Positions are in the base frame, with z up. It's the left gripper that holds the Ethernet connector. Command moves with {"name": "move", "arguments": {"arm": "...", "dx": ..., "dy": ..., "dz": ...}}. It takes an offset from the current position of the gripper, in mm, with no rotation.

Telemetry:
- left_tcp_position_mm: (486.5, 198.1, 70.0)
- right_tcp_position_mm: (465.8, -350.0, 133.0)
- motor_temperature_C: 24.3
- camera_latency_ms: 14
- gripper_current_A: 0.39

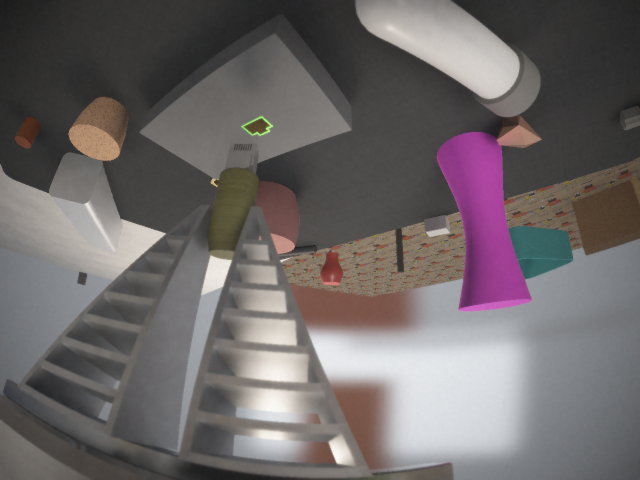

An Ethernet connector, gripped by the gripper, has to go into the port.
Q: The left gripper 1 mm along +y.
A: {"name": "move", "arguments": {"arm": "left", "dx": 0.0, "dy": 1.0, "dz": 0.0}}
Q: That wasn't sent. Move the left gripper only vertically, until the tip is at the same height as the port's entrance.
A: {"name": "move", "arguments": {"arm": "left", "dx": 0.0, "dy": 0.0, "dz": -19.0}}
